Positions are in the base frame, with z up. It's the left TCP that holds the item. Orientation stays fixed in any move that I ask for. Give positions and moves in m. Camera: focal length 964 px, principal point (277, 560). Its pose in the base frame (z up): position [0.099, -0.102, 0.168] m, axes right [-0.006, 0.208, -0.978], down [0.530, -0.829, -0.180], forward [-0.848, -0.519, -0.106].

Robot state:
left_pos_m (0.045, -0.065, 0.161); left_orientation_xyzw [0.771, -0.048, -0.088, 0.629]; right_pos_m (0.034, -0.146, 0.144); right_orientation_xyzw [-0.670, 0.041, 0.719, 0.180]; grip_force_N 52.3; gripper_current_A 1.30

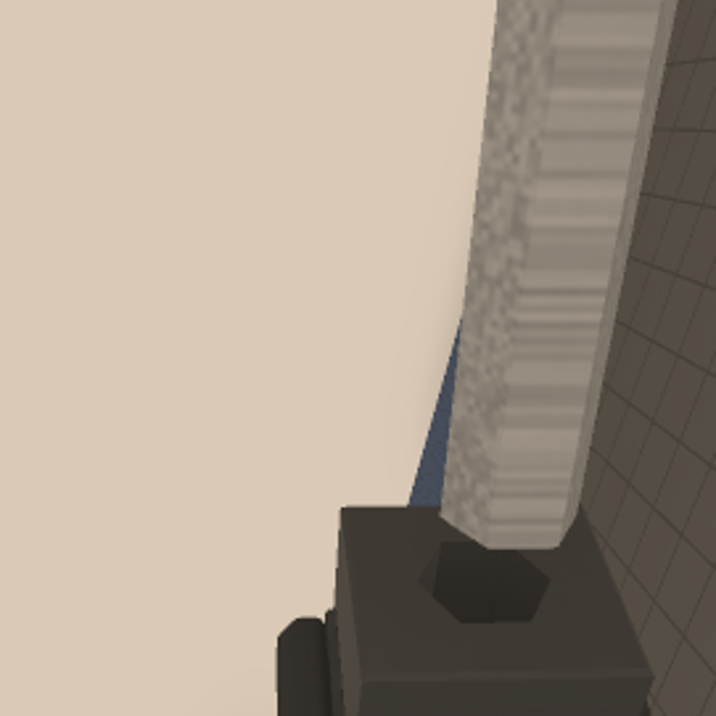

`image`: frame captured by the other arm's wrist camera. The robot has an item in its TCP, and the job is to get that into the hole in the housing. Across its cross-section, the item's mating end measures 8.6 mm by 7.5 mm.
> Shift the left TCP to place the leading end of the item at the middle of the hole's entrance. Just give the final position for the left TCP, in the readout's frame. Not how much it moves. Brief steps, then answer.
Now at (0.045, -0.065, 0.161)
Move by (-0.003, -0.006, -0.001)
x: 0.045 - 0.003 = 0.042
y: -0.065 - 0.006 = -0.071
z: 0.161 - 0.001 = 0.160
Final answer: (0.042, -0.071, 0.160)
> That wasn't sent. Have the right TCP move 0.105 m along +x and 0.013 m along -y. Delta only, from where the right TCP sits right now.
(0.105, -0.013, 0.000)
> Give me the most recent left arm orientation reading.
[0.771, -0.048, -0.088, 0.629]
